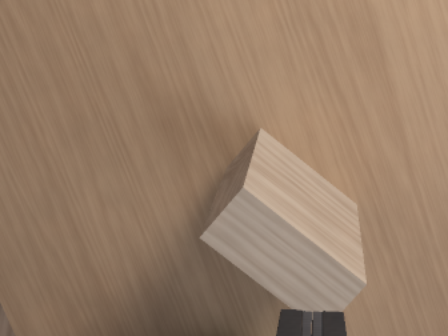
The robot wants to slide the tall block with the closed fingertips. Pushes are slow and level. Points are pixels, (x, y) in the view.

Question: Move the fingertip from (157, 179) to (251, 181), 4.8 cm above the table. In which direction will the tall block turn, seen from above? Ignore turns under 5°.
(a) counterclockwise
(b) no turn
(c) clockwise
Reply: c
